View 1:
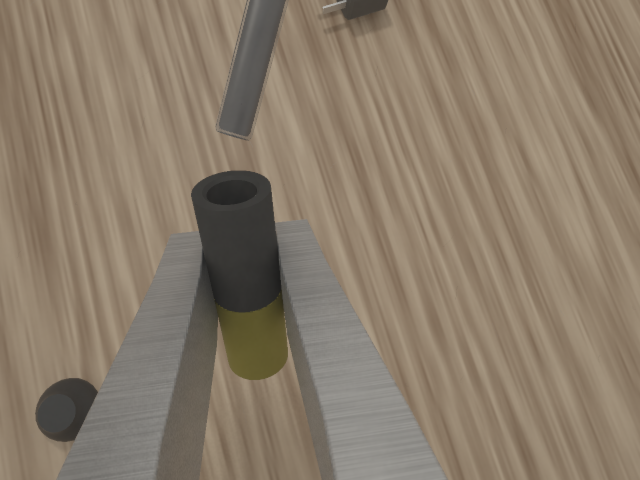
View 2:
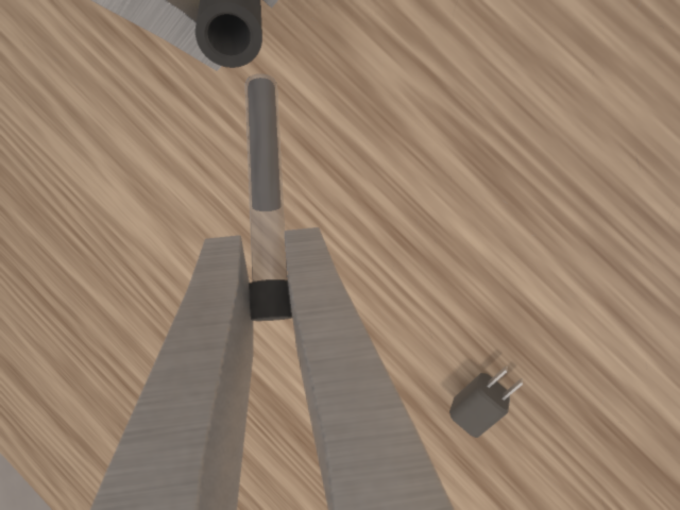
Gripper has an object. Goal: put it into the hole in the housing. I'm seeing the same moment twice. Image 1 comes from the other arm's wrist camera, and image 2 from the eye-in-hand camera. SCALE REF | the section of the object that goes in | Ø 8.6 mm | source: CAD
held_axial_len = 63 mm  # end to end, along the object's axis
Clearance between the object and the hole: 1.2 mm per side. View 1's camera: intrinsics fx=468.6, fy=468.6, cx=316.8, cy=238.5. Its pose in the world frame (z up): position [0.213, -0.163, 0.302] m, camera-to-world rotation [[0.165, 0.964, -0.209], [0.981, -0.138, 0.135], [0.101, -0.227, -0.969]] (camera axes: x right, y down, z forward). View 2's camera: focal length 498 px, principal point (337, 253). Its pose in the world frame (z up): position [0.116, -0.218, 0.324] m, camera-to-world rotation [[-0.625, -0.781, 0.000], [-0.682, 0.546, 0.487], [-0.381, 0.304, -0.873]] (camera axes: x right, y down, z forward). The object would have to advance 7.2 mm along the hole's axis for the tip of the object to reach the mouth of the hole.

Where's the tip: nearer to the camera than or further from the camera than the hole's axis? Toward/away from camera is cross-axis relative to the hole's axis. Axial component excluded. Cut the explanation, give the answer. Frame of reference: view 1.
Further

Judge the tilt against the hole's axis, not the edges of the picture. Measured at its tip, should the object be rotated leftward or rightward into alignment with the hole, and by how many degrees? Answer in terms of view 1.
Rightward, 23°

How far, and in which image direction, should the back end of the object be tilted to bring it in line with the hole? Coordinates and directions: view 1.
23° to the left

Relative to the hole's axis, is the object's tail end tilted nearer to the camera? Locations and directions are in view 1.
No

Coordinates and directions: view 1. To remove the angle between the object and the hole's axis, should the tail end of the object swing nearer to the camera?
Yes
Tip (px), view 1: (232, 135)
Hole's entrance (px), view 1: (231, 189)
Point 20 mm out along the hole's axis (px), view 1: (216, 99)
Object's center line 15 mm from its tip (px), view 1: (249, 69)
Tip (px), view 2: (261, 81)
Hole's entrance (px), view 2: (229, 36)
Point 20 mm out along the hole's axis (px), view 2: (227, 75)
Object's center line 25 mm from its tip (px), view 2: (264, 169)
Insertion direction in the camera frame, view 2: [-0.12, -0.74, 0.66]
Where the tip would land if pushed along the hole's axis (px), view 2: (260, 68)
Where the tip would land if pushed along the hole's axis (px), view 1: (237, 164)
